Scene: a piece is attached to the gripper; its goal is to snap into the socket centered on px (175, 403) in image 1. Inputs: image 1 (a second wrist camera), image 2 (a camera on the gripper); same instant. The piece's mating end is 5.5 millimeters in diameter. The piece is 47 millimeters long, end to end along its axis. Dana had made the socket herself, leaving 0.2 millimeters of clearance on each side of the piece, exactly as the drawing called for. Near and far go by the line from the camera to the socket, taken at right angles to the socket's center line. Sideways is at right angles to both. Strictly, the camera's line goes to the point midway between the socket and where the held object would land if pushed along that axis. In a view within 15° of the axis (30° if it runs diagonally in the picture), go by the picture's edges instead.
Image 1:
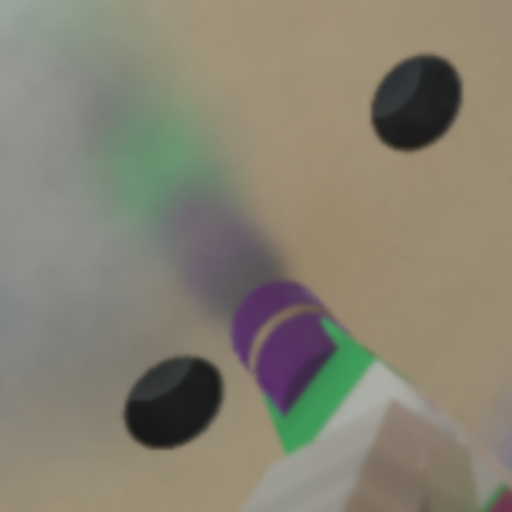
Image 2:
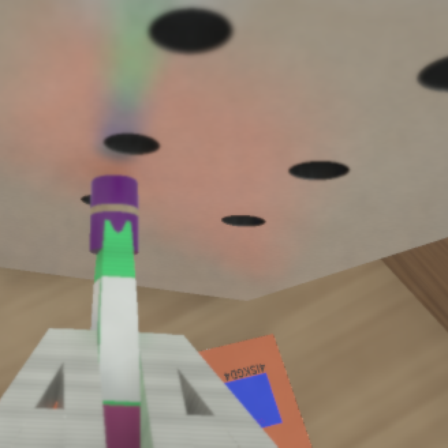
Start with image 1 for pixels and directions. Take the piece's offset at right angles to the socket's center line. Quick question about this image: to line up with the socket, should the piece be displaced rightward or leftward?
It should be displaced leftward.
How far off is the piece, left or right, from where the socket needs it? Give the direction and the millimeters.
7.1 mm right
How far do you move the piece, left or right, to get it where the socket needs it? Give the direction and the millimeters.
7.1 mm left
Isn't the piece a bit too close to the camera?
Yes
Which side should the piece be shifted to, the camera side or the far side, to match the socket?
The far side, 1.9 mm.
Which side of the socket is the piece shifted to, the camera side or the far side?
The camera side, 1.9 mm.
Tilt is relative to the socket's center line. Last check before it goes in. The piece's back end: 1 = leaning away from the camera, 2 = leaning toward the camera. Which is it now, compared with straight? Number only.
2
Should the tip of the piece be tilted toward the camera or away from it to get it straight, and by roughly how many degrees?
Toward the camera, 4.9°
